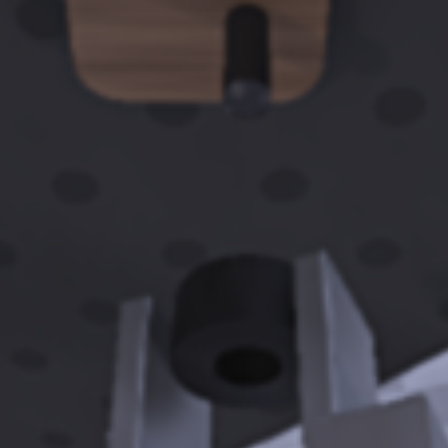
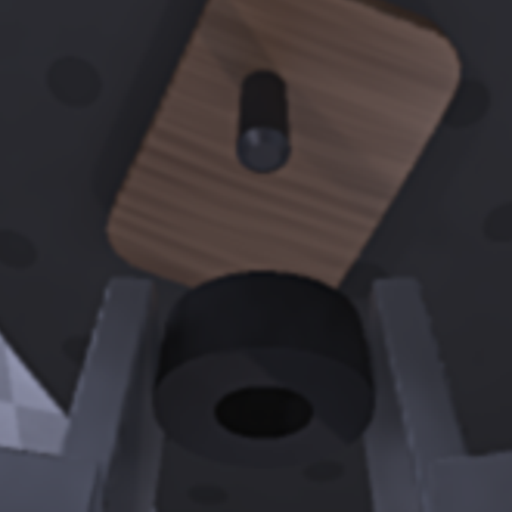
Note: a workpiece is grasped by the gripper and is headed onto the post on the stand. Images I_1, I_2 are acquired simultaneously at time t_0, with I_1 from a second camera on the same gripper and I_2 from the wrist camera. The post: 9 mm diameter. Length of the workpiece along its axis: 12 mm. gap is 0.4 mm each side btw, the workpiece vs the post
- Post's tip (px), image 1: [247, 106]
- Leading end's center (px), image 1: [248, 302]
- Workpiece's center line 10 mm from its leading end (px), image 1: [247, 356]
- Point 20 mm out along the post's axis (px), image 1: [247, 186]
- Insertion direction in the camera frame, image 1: [0.01, -0.72, 0.69]
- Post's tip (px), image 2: [263, 156]
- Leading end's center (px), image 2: [264, 336]
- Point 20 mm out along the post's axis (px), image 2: [263, 227]
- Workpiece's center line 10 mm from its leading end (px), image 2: [263, 401]
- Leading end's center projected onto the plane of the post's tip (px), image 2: [264, 153]
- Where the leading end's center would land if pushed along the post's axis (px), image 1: [247, 109]

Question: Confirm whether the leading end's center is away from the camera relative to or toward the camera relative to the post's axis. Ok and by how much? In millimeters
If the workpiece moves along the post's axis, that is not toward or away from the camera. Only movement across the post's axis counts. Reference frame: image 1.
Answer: Away, 1 mm
